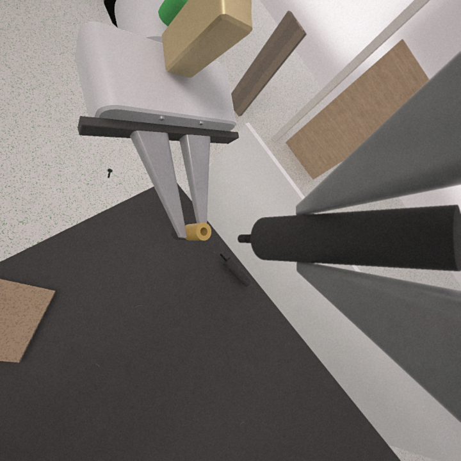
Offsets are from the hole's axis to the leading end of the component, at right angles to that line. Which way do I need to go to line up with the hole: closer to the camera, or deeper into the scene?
Closer to the camera.

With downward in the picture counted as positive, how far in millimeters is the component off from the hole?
+6 mm
